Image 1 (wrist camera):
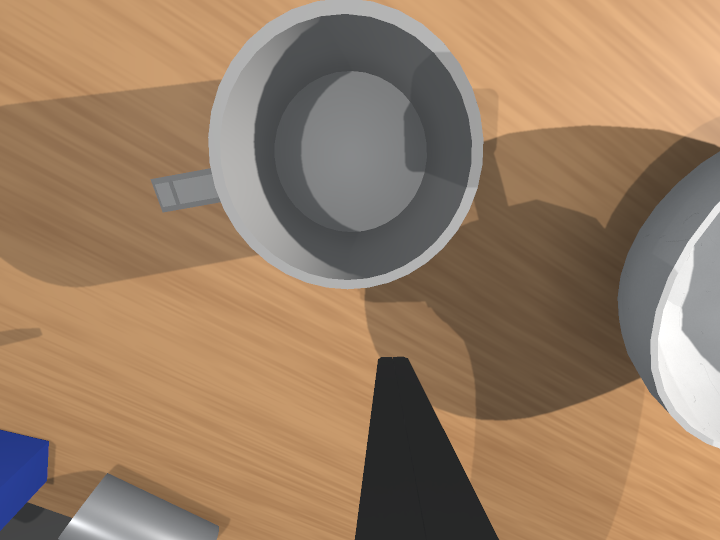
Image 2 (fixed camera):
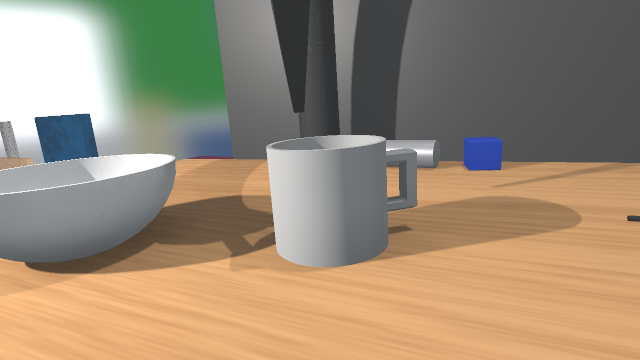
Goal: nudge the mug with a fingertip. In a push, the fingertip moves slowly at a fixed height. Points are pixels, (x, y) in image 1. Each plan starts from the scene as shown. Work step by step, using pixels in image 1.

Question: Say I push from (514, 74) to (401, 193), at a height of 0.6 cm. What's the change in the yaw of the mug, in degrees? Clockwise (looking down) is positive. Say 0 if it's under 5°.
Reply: Center of mass: (336, 161)
Looking along the push, its line passes 3.5 cm left of the center of mass.
Pushing on the left turns it clockwise.
Answer: 29

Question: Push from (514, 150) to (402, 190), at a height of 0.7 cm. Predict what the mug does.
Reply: Center of mass: (336, 161)
Looking along the push, its line passes 2.5 cm left of the center of mass.
Pushing on the left turns it clockwise.
Answer: It slides, and turns clockwise by about 10° (seen from above).

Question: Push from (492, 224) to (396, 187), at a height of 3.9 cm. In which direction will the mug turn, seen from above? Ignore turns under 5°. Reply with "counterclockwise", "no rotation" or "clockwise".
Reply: Center of mass: (336, 161)
Looking along the push, its line passes 0.1 cm left of the center of mass.
That leaves almost no lever to turn it.
Answer: no rotation
